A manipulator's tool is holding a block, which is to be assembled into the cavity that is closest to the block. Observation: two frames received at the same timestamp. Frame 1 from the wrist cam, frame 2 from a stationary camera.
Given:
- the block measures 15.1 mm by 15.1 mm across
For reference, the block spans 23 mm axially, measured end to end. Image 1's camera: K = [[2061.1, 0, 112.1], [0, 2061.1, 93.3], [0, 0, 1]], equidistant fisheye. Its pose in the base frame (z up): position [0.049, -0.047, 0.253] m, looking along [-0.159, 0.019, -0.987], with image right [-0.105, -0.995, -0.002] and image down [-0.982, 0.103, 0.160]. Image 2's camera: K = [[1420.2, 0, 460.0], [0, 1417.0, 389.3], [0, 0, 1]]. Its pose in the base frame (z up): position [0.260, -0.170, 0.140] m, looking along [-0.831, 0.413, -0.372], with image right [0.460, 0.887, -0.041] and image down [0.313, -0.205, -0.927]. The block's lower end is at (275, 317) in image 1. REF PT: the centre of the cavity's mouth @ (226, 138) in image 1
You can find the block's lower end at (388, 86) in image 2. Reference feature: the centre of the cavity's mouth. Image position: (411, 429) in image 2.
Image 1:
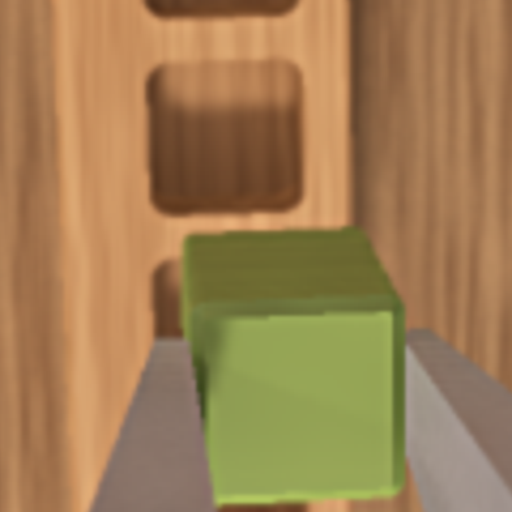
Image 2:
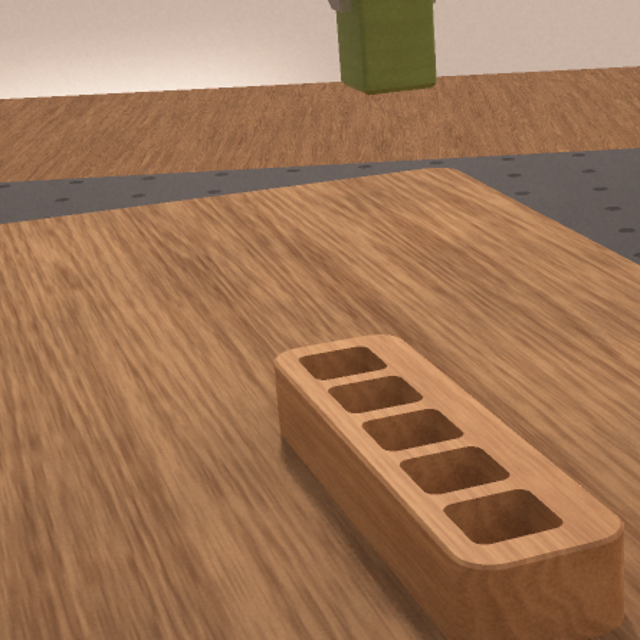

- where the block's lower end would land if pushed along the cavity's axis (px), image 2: (409, 427)
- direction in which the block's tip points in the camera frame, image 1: [0.00, -0.16, 0.99]
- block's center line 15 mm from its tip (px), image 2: (383, 8)
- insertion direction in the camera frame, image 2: [0.04, 0.93, 0.37]
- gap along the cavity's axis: 73.0 mm
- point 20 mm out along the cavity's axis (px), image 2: (406, 341)
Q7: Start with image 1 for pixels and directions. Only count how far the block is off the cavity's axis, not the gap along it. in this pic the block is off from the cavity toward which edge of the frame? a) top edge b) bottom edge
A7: b
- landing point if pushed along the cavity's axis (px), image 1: (227, 149)
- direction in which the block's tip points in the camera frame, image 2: [0.04, 0.93, 0.37]
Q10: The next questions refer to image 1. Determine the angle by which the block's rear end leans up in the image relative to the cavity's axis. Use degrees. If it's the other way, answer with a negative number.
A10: 0
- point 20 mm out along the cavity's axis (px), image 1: (236, 172)
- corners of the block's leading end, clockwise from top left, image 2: (346, 85), (407, 78), (432, 87), (368, 95)
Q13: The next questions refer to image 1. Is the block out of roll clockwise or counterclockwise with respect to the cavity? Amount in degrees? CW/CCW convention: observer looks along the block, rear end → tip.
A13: 0°
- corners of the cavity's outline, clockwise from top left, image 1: (144, 62), (303, 57), (306, 212), (149, 217)
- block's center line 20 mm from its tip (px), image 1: (296, 391)
